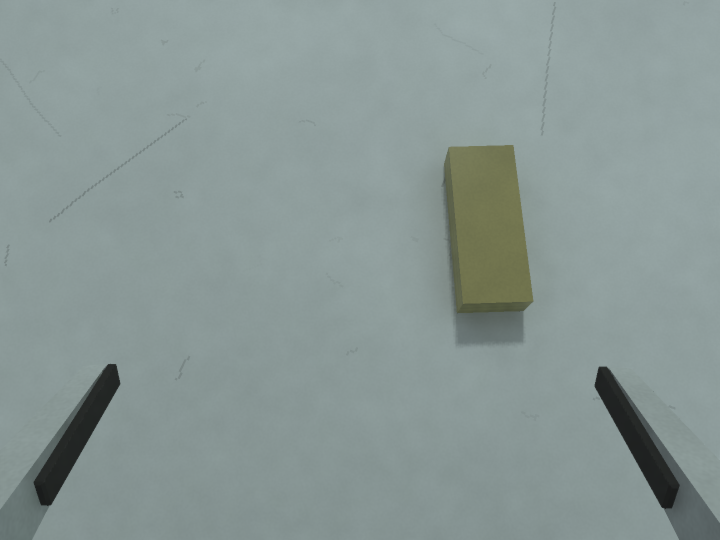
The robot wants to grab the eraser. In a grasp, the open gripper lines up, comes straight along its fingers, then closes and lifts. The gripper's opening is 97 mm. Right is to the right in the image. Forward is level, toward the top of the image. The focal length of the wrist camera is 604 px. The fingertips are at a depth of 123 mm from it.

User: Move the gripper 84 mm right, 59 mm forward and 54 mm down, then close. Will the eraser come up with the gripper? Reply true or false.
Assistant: false

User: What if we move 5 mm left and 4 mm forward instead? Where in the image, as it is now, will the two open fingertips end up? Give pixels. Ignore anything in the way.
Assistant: (95, 352) and (567, 354)

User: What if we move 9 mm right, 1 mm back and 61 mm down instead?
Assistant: (225, 405) and (548, 407)
